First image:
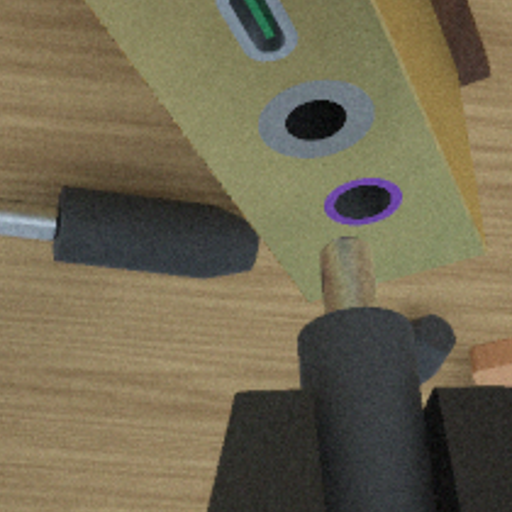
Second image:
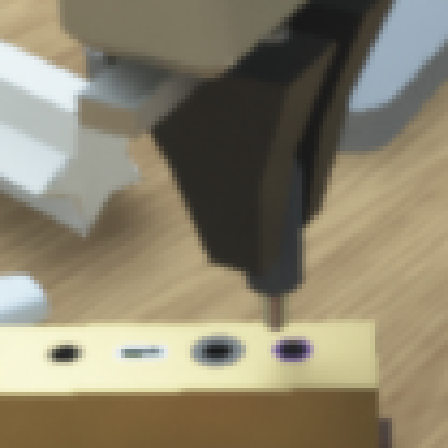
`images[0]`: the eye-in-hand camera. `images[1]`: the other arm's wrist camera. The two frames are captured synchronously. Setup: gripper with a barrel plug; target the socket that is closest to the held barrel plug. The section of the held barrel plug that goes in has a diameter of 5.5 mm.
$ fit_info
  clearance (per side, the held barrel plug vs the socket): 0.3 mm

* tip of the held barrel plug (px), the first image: [344, 247]
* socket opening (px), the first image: [362, 202]
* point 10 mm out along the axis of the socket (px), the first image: [371, 278]
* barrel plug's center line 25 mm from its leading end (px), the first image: [367, 461]
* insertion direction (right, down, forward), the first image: [0.02, -0.90, 0.43]
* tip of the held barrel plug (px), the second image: [276, 325]
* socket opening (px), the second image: [292, 349]
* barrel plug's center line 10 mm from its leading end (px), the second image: [274, 283]
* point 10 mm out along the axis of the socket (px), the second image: [291, 309]
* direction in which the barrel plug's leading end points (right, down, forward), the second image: [-0.02, 0.79, 0.61]
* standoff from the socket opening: 7 mm
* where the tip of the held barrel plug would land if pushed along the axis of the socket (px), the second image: [277, 354]
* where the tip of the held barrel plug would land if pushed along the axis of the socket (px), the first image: [339, 192]

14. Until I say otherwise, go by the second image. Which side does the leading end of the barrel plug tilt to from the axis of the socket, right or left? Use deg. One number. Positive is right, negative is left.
0

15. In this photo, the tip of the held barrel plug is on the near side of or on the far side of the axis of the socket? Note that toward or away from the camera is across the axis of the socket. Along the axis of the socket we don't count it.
near side

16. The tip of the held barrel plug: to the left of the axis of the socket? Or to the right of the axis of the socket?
left

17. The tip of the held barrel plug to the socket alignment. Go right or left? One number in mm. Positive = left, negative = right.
-3

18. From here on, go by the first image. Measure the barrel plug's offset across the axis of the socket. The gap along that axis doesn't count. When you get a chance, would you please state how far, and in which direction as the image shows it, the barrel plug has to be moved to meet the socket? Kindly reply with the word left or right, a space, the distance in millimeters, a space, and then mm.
right 2 mm

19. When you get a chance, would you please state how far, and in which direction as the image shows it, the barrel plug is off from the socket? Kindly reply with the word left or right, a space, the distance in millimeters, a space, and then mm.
left 2 mm
